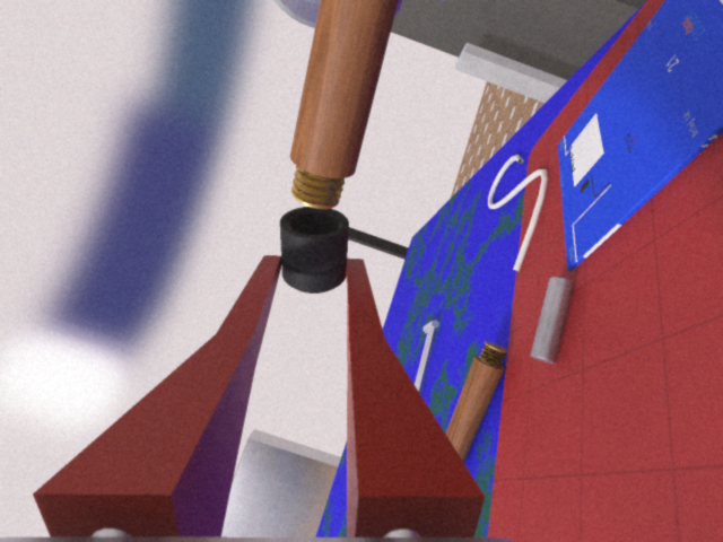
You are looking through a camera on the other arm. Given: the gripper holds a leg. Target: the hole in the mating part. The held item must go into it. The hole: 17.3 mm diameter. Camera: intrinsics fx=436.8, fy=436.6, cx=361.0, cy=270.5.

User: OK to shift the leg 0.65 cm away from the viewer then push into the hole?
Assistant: Not yet. Swing the leg's rear end 11.1 deg to the left and 2.6 deg away from the viewer, pivoting on its tip. Then make that move, and guide it straight in.
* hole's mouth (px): (314, 220)
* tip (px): (315, 197)
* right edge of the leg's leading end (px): (337, 201)
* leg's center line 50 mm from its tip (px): (354, 24)
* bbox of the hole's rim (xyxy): [289, 209, 339, 233]
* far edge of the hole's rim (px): (314, 209)
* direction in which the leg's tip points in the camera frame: [-0.26, 0.78, 0.56]
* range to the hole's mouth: 15.3 cm
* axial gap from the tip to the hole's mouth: 1.18 cm
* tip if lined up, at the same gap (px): (314, 189)
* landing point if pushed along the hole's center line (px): (315, 229)
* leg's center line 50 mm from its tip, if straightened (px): (316, 16)
